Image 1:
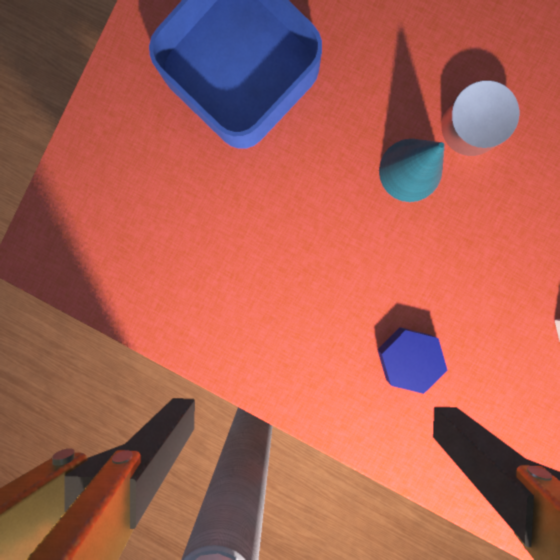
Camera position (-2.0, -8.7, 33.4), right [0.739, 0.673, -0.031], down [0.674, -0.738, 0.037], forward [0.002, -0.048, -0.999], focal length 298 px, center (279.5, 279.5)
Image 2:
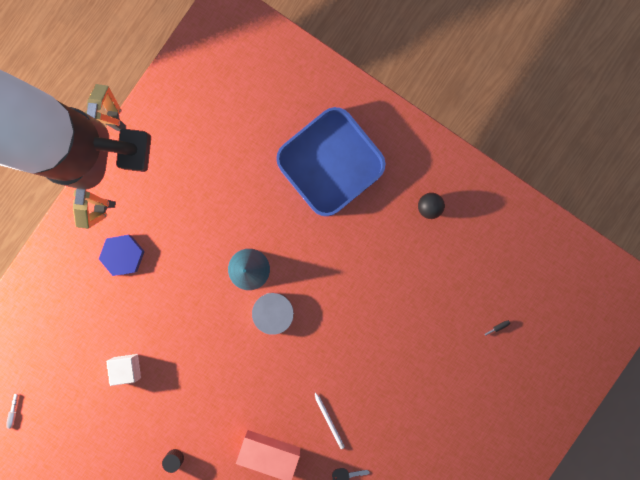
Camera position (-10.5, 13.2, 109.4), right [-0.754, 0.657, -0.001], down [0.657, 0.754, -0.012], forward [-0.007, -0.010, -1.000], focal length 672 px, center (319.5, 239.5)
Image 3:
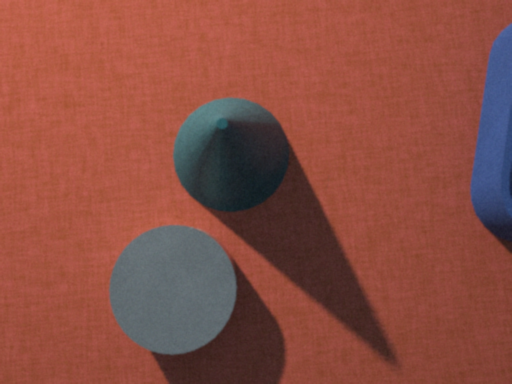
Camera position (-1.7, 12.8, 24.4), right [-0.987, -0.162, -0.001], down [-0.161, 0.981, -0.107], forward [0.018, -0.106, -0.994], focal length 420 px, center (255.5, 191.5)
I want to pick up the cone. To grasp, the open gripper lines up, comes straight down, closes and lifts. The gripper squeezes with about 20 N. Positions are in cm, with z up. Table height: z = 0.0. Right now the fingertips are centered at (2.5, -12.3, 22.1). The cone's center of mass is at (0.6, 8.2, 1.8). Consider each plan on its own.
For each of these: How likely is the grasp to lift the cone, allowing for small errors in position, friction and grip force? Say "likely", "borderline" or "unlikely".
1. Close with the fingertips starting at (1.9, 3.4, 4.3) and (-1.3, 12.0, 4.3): borderline
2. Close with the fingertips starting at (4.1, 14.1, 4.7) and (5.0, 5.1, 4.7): unlikely
